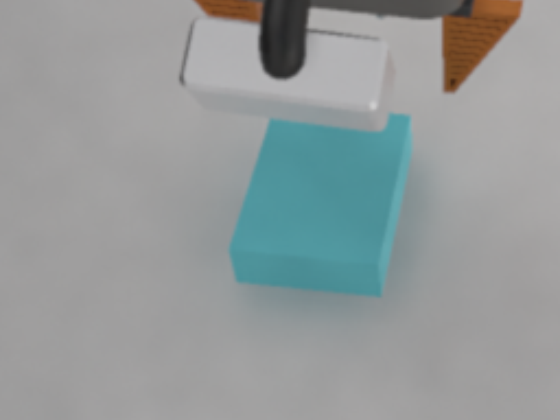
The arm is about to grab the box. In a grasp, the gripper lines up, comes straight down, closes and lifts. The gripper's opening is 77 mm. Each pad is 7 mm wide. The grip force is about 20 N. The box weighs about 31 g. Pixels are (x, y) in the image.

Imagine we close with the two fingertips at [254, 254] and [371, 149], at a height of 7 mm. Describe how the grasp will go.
A finger hits the box on the way in.
